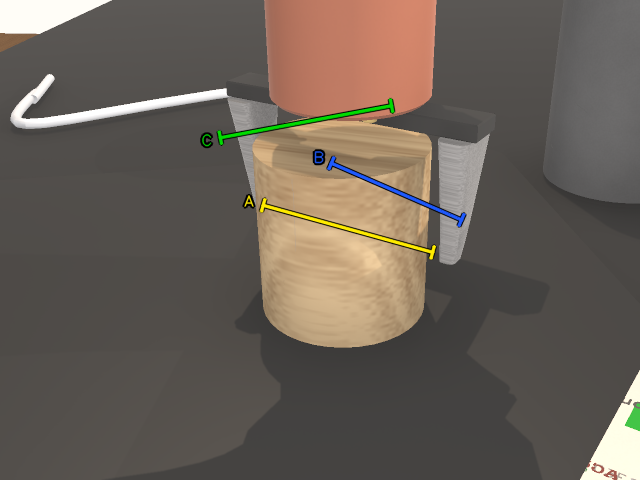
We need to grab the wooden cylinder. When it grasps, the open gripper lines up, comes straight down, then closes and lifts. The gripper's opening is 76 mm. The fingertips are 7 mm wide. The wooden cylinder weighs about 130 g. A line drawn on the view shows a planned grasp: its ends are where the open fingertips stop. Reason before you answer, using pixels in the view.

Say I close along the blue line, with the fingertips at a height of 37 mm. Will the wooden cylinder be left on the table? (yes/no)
Open fingertips: (331, 163) and (461, 219)
Way in: clear.
The fingers overlap it by 30 mm from their tips.
They meet a corner or a slope.
That's too steep for friction to hold.
Answer: yes
